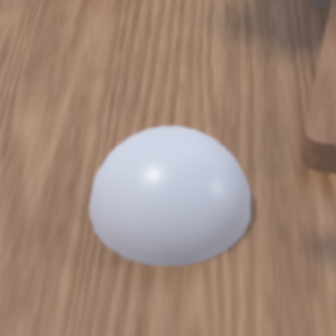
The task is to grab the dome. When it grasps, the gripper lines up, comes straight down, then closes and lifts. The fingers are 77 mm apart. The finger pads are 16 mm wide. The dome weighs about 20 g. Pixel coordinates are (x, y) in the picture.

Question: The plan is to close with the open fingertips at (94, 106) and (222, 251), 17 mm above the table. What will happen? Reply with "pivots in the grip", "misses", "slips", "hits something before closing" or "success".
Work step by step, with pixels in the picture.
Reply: Way in: clear.
The fingers overlap it by 8 mm from their tips.
They meet a corner or a slope.
That's too steep for friction to hold.
Answer: slips
